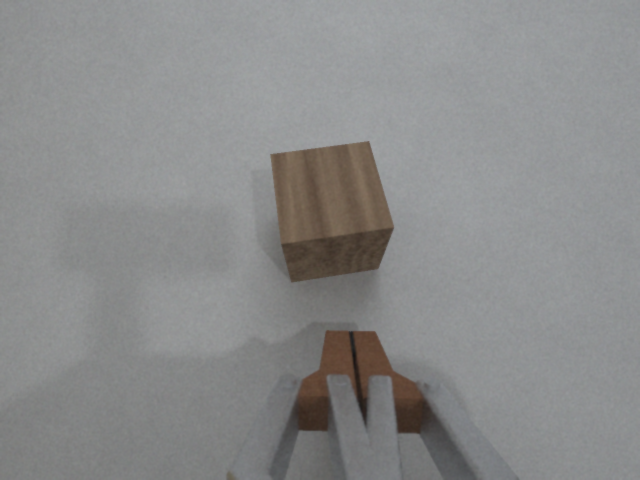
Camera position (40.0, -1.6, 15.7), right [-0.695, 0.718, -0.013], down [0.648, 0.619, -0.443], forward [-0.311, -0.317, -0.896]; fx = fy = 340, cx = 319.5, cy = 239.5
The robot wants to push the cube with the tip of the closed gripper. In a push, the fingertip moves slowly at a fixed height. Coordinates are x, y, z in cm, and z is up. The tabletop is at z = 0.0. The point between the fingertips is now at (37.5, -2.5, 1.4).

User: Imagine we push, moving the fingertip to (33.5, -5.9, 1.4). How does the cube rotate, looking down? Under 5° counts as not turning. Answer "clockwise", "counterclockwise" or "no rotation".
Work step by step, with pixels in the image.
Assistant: The push goes from (350, 343) to (353, 227).
In the image, it goes mostly up.
The center of mass is at (328, 215). Projected to the push's height, it's at (327, 223).
The push's line passes right of the center of mass.
Pushing up, right of the center of mass, turns it counterclockwise.
Answer: counterclockwise

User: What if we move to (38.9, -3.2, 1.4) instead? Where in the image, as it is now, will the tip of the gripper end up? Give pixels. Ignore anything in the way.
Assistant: (312, 355)

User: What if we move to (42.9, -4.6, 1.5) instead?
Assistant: (213, 408)

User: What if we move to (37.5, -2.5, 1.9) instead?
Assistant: (351, 341)
